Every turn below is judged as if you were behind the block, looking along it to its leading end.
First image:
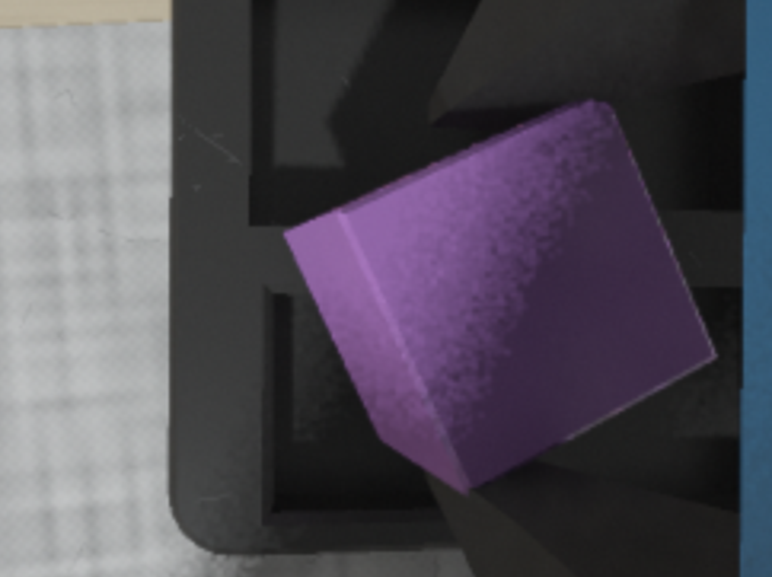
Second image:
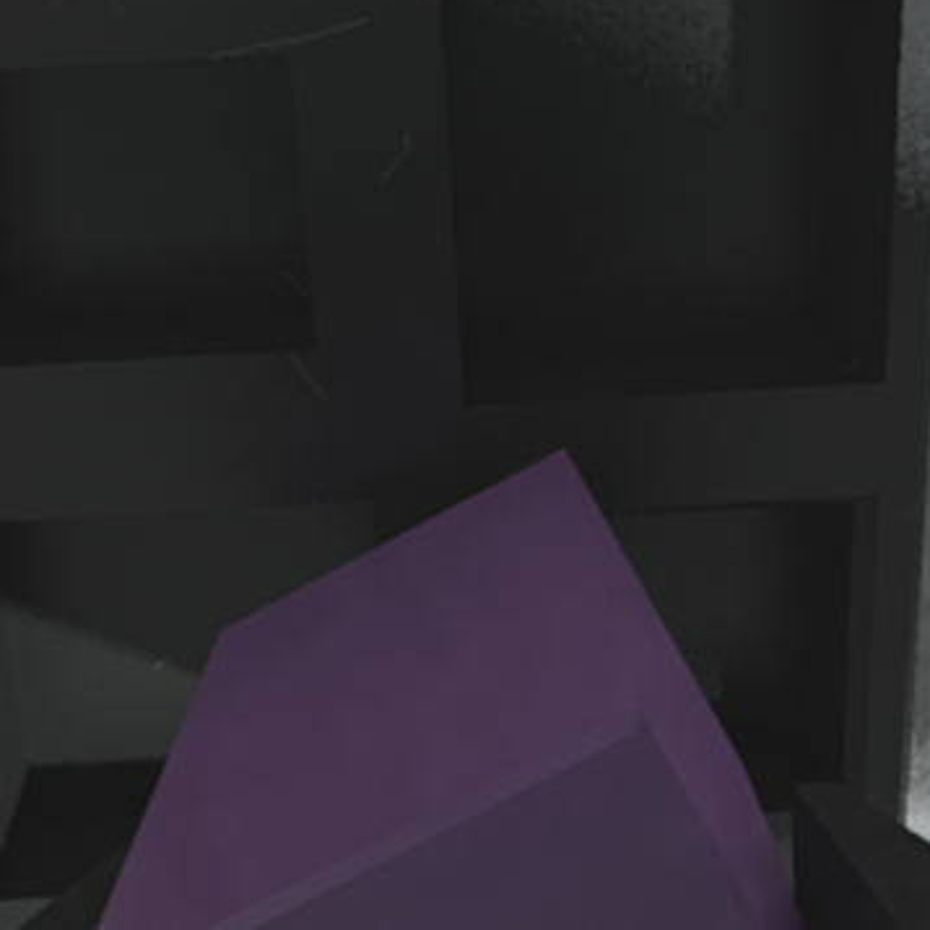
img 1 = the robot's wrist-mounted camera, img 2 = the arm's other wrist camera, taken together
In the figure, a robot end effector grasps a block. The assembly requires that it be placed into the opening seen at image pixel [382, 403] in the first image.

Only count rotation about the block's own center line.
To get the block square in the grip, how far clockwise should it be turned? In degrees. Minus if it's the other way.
26
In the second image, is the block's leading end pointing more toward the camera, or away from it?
away
